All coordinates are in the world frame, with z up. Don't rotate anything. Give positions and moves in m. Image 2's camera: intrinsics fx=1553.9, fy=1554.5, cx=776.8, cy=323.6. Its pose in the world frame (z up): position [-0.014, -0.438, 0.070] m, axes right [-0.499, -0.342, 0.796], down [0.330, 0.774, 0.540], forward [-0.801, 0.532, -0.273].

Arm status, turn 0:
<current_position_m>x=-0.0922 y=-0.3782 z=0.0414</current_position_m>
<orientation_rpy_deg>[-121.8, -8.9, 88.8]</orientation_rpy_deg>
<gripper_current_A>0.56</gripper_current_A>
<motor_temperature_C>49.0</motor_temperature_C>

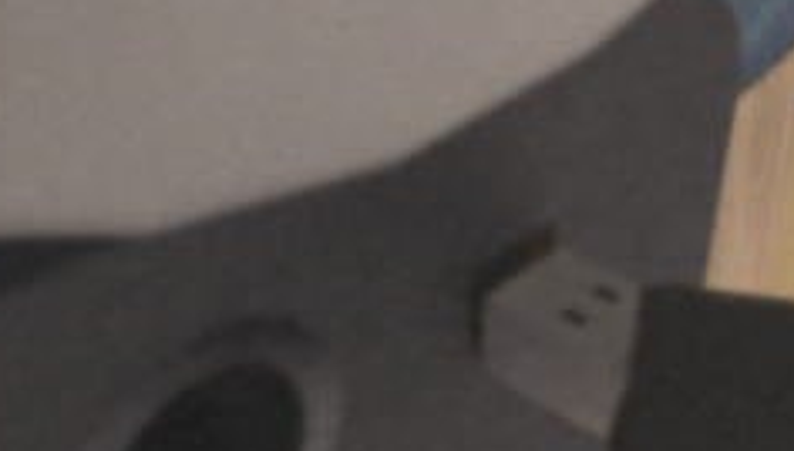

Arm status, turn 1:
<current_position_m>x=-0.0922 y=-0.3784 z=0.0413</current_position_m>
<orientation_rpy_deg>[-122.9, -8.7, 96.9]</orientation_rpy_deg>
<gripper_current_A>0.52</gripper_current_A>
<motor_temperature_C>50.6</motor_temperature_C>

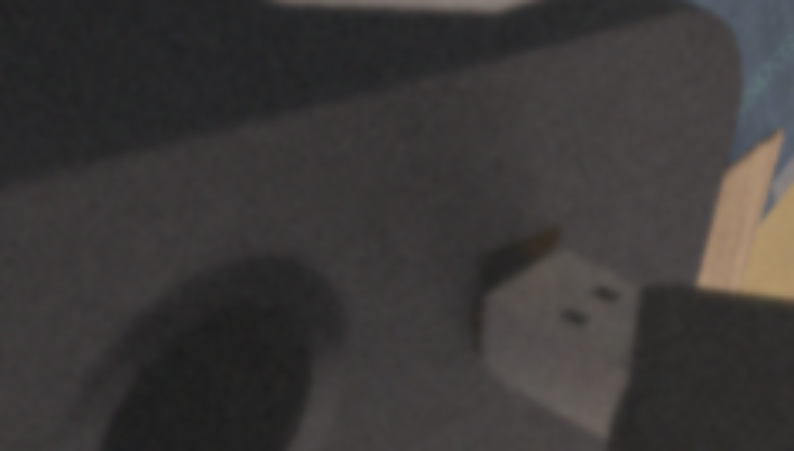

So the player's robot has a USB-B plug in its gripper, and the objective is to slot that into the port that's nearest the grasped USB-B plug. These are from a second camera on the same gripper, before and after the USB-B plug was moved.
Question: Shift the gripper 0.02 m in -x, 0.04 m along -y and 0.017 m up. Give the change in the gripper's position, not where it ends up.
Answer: x=-0.0200 y=-0.0400 z=0.0170
